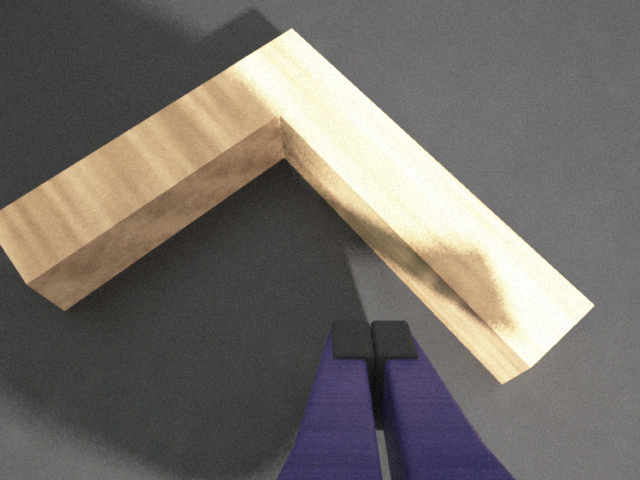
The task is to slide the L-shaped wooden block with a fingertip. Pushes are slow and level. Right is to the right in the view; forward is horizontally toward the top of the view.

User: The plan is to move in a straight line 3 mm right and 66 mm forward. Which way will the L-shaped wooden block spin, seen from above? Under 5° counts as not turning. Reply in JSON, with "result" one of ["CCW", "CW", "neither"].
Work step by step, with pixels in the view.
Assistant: The push goes from (368, 355) to (369, 106).
In the view, it goes mostly up.
The center of mass is at (291, 190). Projected to the push's height, it's at (291, 184).
The push's line passes right of the center of mass.
Pushing up, right of the center of mass, turns it counterclockwise.
Answer: {"result": "CCW"}
